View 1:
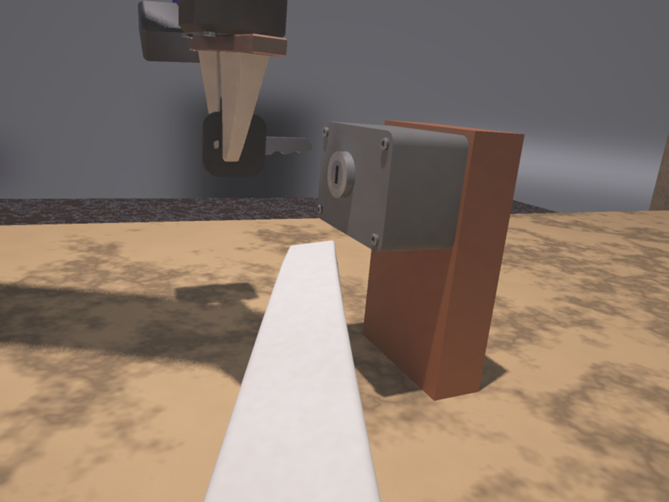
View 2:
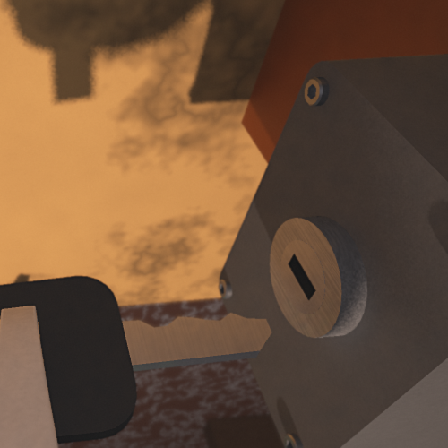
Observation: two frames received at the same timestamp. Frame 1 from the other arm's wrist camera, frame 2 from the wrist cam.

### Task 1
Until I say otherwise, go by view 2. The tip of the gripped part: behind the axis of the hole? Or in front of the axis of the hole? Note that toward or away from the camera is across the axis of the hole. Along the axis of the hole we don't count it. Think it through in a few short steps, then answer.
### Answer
View 2: tip at [266, 329], hole at [301, 276]
View 1: tip at [310, 147], hole at [336, 174]
Let g be the gap along the axis, d the offset away from view 2's camera, and s the offset downward in view 2
s ≈ 8.7 mm
In view 2 it looks 6.4 mm out along the axis: 0.86 g + 0.51 d - 0.02 s = 6.4
In view 1 it looks 12.8 mm out along the axis: 0.91 g - 0.32 d - 0.27 s = 12.8
Solving: g = 13.3 mm, d = -9.5 mm
Answer: in front

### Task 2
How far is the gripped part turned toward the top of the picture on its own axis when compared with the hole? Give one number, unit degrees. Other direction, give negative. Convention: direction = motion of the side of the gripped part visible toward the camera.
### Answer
-3

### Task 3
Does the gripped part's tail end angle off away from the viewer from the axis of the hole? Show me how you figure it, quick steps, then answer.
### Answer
If it were straight, the gripped part would be seen about 63° from end-on
It's seen about 68° from end-on
Its tail end leans 68 - 63 = 5° away from the viewer, so its tip points toward the viewer
Answer: yes

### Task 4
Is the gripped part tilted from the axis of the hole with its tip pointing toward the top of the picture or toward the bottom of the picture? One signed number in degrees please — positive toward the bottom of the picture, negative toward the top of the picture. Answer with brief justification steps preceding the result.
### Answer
Tip at [266, 329]
30 mm back along its center line: [88, 350]
If it were straight, that would be at [89, 343]
The difference has a component of 7.6 px toward the bottom of the picture
At about 6.21 px/mm, that's 7.6 / 6.21 = 1.2 mm
Its tail end leans asin(1.2 / 30) = 2° that way, so its tip points toward the top of the picture
Answer: -2
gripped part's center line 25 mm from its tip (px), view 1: [261, 145]
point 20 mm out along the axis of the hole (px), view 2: [198, 284]
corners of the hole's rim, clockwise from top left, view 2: [294, 253], [316, 290], [309, 301], [288, 264]
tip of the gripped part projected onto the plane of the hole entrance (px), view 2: [343, 323]
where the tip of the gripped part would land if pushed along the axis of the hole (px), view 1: [335, 148]
